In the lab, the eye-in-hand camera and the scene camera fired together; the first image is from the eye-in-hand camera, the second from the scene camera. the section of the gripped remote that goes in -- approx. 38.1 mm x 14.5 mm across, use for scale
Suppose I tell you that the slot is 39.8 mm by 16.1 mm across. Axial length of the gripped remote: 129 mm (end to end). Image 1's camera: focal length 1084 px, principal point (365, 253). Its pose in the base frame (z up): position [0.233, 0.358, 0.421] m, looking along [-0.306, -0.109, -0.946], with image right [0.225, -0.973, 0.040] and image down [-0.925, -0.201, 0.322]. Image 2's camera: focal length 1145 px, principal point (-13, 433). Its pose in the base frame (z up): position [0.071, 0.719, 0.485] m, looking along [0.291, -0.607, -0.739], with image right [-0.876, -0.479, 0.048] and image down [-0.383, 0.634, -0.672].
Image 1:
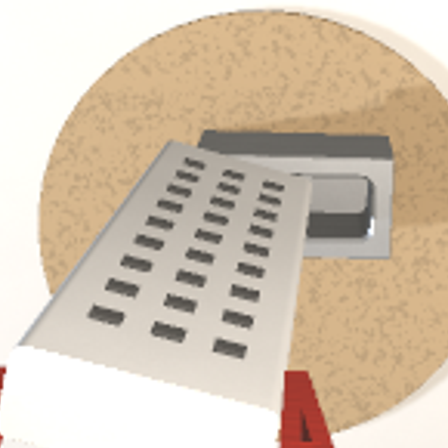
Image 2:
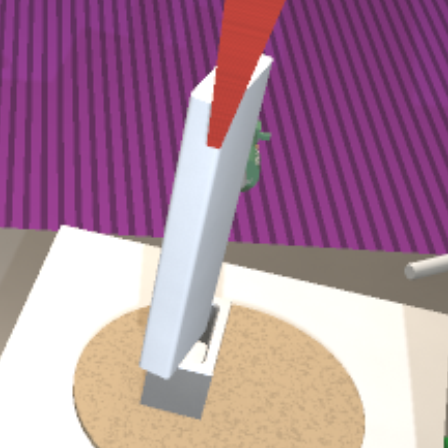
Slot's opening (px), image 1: (293, 207)
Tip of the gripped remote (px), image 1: (233, 186)
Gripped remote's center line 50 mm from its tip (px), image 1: (208, 248)
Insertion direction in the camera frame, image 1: [-0.04, -0.32, 0.95]
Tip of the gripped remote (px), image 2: (173, 346)
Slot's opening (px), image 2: (192, 329)
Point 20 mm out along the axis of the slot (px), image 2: (200, 294)
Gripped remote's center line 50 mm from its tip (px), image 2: (193, 255)
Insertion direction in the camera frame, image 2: [-0.05, 0.67, 0.74]
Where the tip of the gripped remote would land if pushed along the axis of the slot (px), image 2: (172, 348)
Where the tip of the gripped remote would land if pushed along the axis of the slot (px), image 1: (233, 185)
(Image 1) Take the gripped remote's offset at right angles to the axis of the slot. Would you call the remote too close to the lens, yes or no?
Yes
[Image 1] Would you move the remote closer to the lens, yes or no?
No
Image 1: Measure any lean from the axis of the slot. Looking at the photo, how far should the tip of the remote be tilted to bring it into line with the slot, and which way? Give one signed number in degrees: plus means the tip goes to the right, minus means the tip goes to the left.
-1.7°
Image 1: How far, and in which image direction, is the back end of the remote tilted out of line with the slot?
1.7° to the left
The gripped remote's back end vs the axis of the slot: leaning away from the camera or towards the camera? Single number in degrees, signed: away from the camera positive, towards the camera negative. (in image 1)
-0.1
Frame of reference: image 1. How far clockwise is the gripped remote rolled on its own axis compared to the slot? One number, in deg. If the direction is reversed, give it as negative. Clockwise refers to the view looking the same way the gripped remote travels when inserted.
14.6
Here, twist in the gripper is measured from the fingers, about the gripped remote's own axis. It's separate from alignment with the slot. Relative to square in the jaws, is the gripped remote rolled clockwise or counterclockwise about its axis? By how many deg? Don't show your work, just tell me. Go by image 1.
Clockwise, 14.6°
